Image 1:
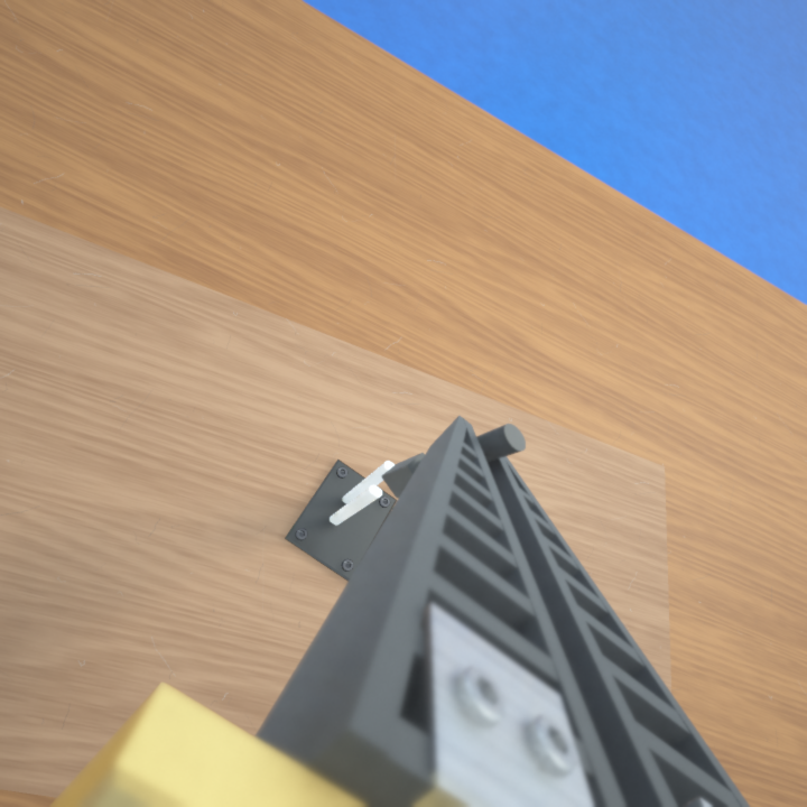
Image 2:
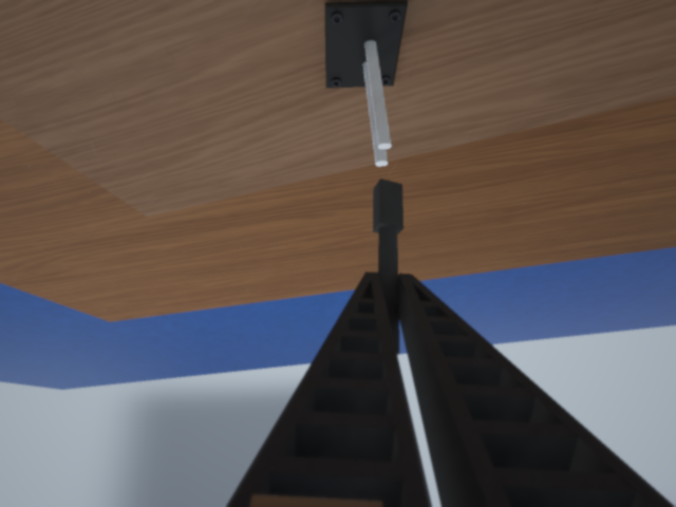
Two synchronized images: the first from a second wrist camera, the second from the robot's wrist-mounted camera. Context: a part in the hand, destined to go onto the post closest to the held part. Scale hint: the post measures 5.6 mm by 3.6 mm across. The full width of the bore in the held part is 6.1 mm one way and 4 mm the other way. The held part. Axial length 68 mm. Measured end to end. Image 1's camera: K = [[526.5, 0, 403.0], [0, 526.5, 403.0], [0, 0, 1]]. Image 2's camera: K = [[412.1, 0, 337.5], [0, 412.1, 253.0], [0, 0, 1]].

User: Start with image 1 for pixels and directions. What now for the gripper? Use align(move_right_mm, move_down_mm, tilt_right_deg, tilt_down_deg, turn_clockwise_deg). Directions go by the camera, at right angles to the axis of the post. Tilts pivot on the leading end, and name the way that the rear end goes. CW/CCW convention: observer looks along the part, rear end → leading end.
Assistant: align(-0.7, -1.2, -5, -4, -18)
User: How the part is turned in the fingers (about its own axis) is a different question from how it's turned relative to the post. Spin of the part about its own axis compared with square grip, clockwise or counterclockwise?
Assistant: clockwise
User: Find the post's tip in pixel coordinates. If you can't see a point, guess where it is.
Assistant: (375, 491)
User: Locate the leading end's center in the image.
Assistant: (396, 481)
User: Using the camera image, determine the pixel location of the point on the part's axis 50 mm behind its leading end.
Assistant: (474, 452)
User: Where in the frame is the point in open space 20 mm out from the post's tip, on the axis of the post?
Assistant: (393, 478)
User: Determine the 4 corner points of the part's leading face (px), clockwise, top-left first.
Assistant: (380, 476), (395, 463), (412, 485), (396, 499)
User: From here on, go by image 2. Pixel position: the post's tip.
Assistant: (384, 146)
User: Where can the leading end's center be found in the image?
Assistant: (387, 186)
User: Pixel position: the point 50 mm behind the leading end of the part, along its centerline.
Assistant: (388, 302)
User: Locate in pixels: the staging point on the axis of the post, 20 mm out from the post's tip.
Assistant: (390, 185)
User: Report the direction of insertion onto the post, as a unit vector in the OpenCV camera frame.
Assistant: [-0.07, -0.91, 0.42]
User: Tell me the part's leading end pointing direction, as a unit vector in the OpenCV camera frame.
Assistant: [0.05, -0.90, 0.44]
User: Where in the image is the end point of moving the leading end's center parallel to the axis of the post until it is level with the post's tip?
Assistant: (382, 145)
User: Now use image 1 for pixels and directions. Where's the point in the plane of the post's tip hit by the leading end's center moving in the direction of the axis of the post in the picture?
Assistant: (377, 494)
